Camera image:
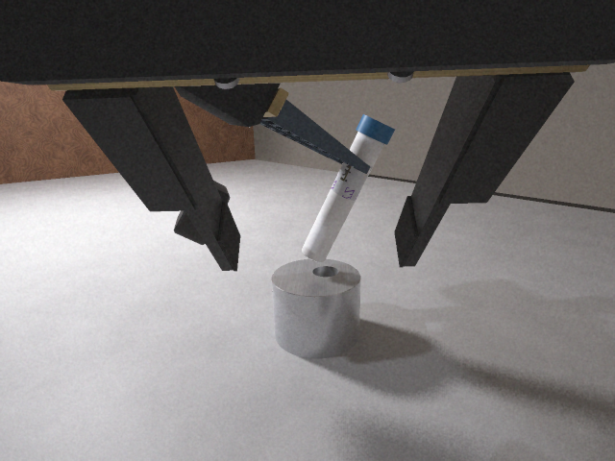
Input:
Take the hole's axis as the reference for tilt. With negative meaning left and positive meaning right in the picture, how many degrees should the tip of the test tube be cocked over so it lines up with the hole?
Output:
25.2°
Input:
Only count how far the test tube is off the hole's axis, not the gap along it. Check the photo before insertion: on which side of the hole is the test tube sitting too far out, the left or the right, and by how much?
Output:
The left, 11.2 mm
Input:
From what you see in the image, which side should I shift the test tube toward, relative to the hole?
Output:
The right
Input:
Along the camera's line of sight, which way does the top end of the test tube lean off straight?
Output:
Toward the camera
